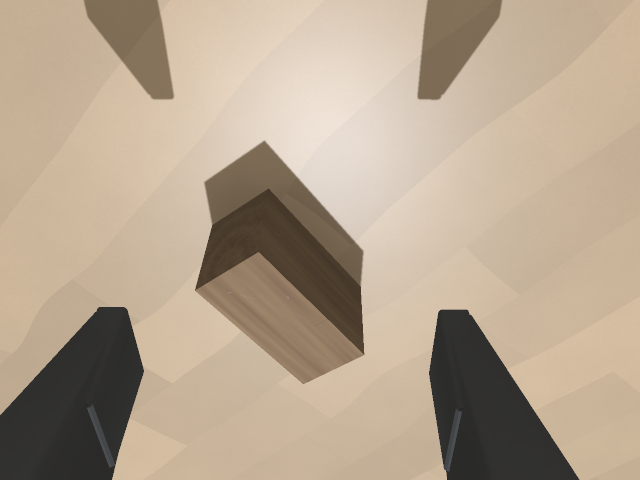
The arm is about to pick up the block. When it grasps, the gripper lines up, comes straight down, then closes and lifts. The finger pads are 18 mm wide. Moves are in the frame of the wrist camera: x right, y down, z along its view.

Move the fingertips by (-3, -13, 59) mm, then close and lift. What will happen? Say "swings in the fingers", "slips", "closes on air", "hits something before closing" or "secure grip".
secure grip

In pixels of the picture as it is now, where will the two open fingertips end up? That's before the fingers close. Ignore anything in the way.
(184, 269) and (389, 270)

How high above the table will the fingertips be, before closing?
12 mm
